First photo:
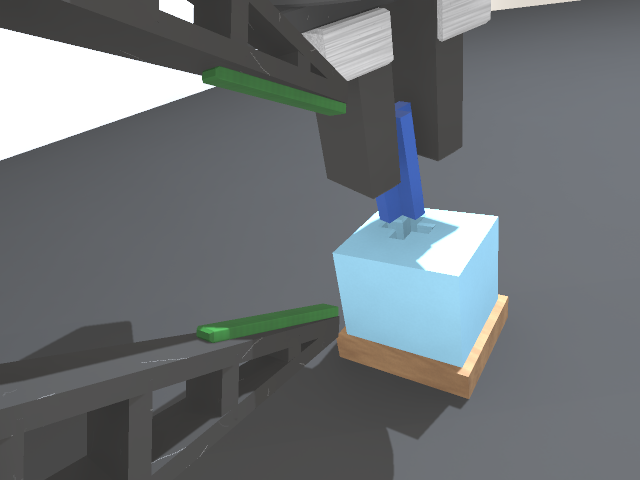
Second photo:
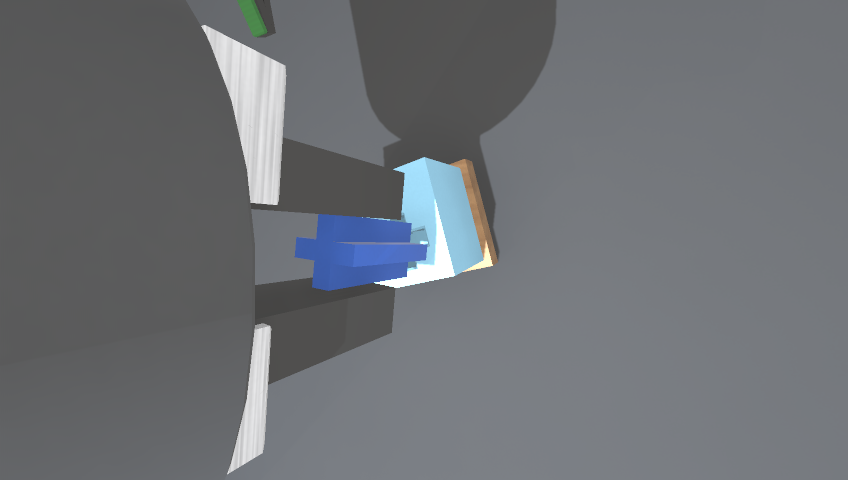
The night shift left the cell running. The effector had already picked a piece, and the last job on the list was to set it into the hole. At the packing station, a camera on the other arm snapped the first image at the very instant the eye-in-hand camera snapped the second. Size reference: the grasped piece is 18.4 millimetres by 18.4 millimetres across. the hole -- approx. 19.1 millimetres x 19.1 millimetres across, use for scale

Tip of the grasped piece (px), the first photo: [401, 210]
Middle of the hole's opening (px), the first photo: [406, 225]
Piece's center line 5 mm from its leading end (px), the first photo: [400, 198]
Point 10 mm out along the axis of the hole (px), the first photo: [404, 201]
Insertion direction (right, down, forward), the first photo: [0.17, 0.87, 0.46]
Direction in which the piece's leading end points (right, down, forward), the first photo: [0.23, 0.82, 0.52]
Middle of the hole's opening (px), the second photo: [402, 242]
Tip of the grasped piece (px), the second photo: [402, 249]
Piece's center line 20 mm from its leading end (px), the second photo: [368, 250]
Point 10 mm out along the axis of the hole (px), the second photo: [387, 245]
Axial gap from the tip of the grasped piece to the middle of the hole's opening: 5.0 mm
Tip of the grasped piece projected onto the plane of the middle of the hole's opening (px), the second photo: [409, 247]
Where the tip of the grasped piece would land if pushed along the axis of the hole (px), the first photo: [403, 221]
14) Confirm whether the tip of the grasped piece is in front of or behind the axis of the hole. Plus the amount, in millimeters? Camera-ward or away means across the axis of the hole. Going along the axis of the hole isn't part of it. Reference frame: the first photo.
Behind, 3.3 mm
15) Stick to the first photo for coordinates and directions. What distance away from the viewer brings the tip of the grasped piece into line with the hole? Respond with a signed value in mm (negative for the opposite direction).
-3.3
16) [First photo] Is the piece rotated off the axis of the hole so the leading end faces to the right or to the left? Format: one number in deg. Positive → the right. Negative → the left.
+3
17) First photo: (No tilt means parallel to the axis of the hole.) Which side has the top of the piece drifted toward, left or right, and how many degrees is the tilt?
Left, 3°
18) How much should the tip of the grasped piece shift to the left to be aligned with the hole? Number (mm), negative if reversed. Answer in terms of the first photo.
-1.1
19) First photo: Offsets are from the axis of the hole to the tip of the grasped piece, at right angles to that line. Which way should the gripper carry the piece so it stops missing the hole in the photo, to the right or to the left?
It should carry it to the right.
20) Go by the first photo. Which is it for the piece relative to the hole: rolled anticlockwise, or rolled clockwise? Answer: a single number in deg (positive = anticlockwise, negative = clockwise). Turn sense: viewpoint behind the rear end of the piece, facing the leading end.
-19
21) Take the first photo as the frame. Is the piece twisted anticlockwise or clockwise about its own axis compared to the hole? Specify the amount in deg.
Clockwise, 19°
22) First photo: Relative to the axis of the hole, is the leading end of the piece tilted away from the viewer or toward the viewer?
Away
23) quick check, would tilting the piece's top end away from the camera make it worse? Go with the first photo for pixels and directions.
no
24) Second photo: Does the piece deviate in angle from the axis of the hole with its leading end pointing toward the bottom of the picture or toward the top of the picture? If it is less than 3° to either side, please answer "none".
Down
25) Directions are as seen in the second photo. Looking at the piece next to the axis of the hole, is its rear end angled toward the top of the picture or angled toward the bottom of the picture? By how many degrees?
Up, 6°
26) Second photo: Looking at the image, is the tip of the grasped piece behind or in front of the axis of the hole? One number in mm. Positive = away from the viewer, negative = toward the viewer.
-2.5
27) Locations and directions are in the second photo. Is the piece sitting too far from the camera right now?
No
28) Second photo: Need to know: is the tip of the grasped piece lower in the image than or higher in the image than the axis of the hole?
Lower
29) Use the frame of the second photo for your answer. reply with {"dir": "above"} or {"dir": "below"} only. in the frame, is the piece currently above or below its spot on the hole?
{"dir": "below"}
